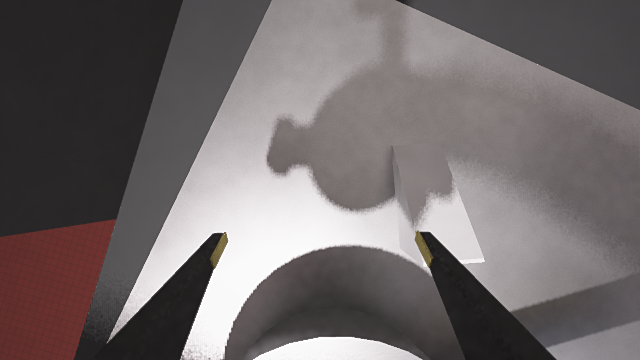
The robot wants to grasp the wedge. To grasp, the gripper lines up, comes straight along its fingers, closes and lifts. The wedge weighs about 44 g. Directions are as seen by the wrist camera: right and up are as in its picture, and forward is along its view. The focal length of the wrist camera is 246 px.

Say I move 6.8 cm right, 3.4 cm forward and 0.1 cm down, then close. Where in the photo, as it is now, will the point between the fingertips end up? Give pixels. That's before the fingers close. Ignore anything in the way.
(437, 225)

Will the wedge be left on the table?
No

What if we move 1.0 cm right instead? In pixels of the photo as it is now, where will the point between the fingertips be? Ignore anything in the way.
(343, 235)
